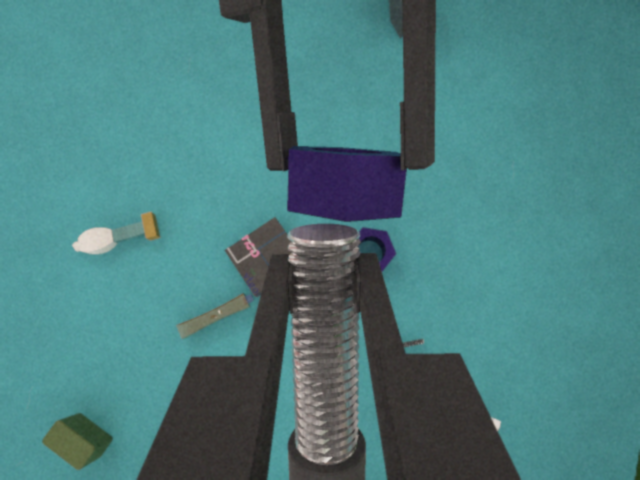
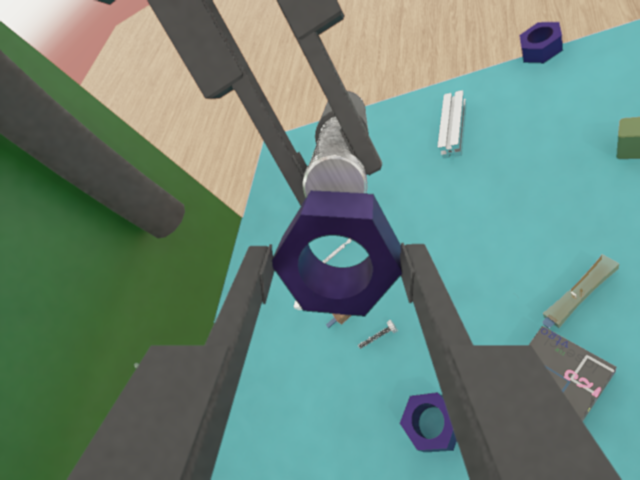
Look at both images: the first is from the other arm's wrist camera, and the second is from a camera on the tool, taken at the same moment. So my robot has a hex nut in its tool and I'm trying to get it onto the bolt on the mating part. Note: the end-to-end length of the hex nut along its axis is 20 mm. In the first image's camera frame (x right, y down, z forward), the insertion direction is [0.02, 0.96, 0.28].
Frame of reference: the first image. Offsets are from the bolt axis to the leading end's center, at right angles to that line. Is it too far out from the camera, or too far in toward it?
Too far out from the camera, 18 mm.

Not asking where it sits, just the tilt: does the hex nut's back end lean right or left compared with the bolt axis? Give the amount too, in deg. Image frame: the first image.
right, 4 deg

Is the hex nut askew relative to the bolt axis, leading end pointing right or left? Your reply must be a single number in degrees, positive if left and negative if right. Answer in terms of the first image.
4

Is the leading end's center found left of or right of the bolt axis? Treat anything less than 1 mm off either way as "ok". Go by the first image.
right

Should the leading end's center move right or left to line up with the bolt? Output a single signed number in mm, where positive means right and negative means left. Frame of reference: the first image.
-7

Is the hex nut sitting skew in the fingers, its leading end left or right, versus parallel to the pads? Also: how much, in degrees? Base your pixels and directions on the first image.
left, 6 deg

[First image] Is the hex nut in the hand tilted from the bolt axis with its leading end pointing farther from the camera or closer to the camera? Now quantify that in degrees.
closer, 1 deg
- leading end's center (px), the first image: [342, 208]
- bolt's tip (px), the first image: [323, 231]
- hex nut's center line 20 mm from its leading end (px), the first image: [346, 151]
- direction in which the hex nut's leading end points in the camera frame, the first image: [-0.06, 0.96, 0.27]
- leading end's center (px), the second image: [340, 239]
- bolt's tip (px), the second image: [334, 187]
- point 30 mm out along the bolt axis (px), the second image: [329, 221]
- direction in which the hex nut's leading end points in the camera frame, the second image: [0.14, -0.48, 0.86]
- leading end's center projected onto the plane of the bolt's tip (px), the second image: [340, 234]
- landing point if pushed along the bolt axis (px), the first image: [342, 218]

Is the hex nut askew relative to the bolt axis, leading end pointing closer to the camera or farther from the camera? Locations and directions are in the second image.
closer

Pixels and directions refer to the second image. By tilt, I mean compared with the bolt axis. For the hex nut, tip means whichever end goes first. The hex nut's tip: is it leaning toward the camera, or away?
toward
